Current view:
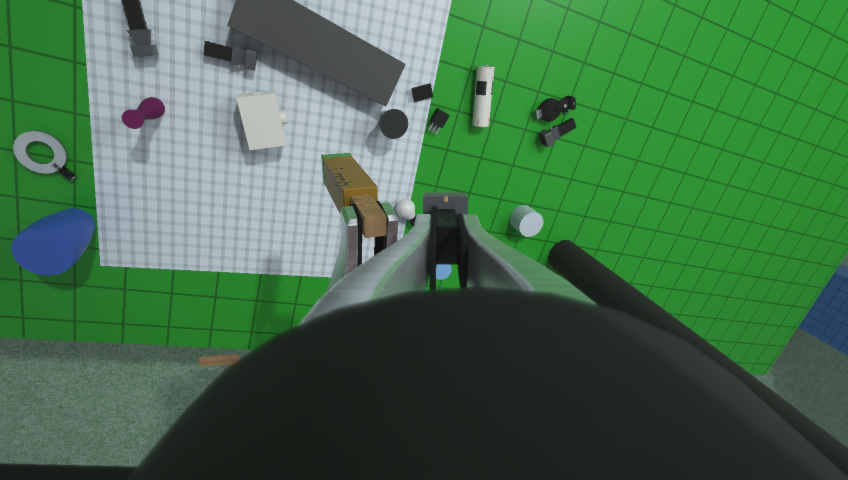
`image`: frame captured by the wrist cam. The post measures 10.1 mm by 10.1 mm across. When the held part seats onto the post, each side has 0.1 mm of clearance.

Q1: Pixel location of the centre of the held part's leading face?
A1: (445, 213)
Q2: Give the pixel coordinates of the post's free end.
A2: (375, 226)
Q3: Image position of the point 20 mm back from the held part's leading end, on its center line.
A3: (445, 224)
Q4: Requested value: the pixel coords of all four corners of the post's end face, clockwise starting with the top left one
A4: (364, 217), (386, 215), (386, 235), (365, 238)
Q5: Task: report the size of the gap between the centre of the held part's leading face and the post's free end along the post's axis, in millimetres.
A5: 13
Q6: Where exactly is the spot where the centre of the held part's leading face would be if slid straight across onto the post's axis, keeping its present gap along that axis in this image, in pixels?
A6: (383, 237)
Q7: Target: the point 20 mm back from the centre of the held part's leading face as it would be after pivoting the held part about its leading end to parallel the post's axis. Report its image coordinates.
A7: (464, 230)
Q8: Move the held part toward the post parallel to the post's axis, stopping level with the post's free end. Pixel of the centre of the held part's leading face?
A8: (434, 203)
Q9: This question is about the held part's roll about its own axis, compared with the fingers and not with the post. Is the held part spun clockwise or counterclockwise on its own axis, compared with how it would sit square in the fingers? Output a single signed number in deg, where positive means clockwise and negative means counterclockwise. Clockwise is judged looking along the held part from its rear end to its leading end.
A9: 0
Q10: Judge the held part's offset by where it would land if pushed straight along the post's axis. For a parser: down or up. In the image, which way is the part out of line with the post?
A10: up
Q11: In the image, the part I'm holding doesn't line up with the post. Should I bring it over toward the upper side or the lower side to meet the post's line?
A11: lower
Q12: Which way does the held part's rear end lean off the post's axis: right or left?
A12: left
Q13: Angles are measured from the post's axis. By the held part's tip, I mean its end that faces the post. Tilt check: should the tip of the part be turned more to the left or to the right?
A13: left
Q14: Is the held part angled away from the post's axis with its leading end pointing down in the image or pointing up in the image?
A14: down
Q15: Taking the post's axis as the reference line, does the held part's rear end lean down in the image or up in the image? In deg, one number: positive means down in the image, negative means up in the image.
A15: -9
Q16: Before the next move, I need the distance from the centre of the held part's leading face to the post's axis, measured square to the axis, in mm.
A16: 30
